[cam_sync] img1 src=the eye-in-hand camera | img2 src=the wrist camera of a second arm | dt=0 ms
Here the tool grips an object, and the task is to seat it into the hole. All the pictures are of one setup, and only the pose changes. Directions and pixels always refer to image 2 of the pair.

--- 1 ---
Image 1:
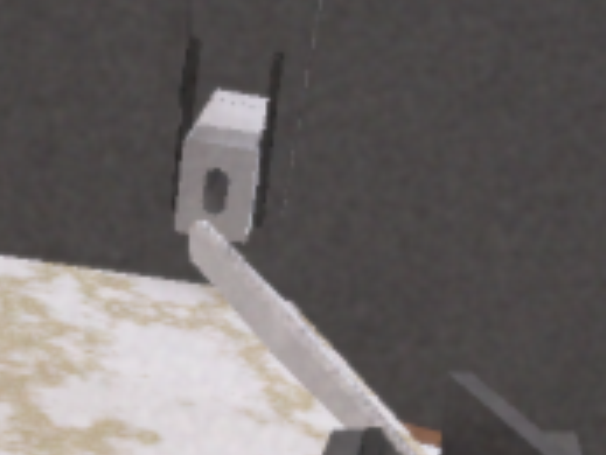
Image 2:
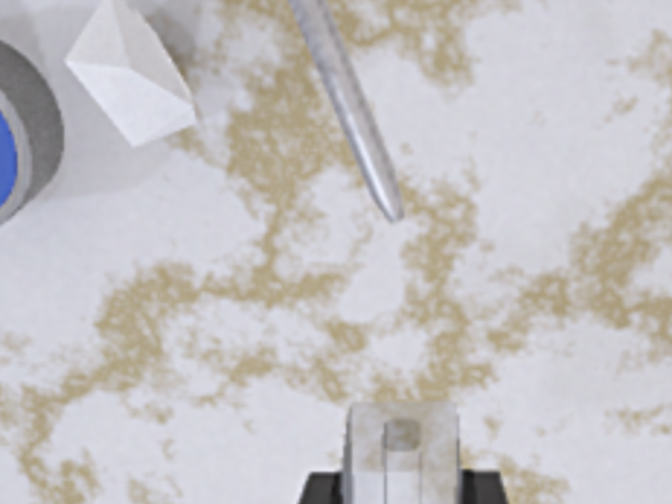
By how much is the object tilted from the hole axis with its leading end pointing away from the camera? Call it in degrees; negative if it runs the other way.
6
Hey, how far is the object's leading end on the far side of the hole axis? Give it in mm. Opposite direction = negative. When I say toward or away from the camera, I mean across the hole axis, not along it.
0.0
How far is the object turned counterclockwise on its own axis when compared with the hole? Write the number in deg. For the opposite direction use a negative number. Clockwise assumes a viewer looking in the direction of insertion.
3
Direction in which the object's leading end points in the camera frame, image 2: [0.35, 0.77, 0.53]

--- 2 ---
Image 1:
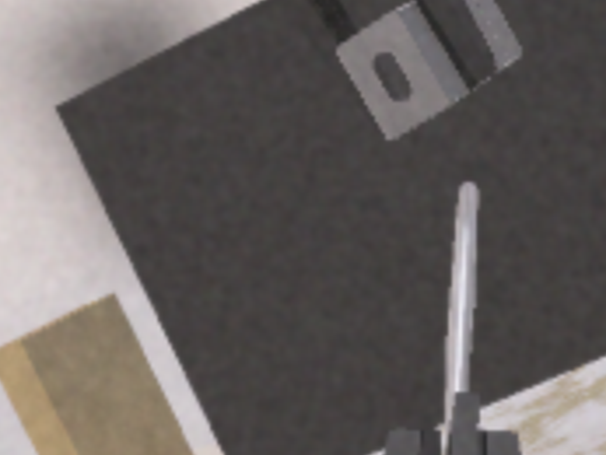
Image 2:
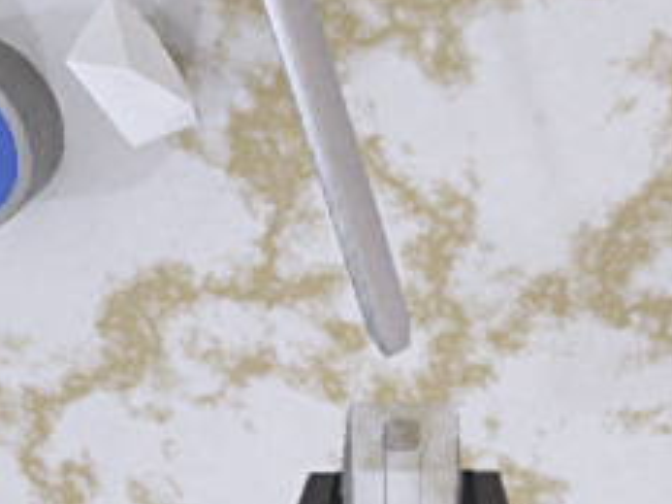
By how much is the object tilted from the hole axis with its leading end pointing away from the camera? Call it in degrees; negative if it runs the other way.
-9
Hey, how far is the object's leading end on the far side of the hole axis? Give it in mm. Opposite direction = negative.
25.5
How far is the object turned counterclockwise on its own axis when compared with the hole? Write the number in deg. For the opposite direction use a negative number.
-39
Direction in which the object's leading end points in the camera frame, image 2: [0.29, 0.91, 0.31]
